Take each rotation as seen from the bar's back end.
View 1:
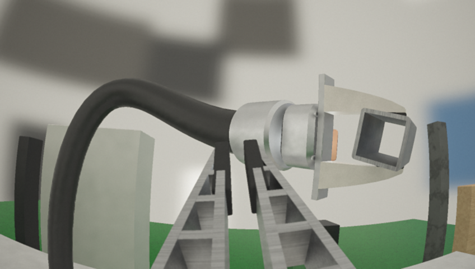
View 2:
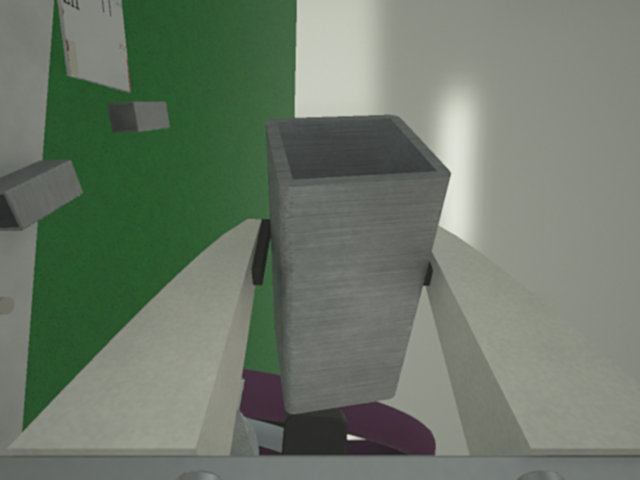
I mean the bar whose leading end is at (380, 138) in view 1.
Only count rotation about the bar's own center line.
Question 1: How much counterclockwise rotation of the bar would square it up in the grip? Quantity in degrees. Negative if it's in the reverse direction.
-10
